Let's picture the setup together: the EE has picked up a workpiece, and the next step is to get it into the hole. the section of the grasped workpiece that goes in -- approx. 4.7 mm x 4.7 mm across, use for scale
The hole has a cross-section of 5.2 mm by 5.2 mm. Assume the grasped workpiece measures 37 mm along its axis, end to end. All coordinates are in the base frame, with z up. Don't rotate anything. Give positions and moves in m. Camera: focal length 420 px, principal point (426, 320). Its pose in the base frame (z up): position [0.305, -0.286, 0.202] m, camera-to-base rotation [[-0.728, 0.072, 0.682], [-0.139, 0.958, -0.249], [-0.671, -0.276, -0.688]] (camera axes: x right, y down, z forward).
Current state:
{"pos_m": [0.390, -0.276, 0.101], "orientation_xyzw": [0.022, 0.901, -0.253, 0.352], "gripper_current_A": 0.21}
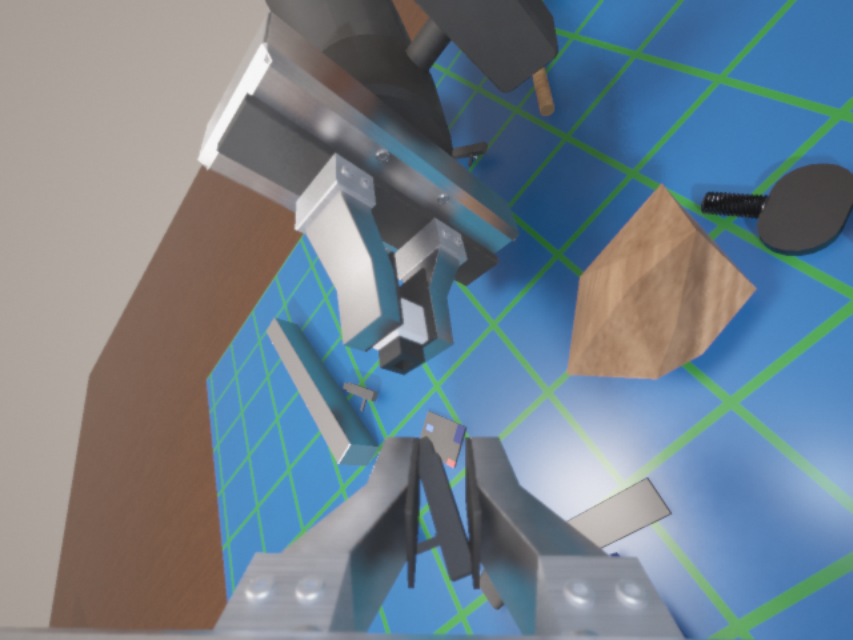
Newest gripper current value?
0.21 A
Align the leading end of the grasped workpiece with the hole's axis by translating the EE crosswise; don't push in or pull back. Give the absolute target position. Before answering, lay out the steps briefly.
Now at [0.390, -0.276, 0.101]
Move by [0.002, 0.001, 0.002]
x: 0.390 + 0.002 = 0.392
y: -0.276 + 0.001 = -0.275
z: 0.101 + 0.002 = 0.103
So: [0.392, -0.275, 0.103]
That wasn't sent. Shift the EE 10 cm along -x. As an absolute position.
[0.290, -0.276, 0.101]
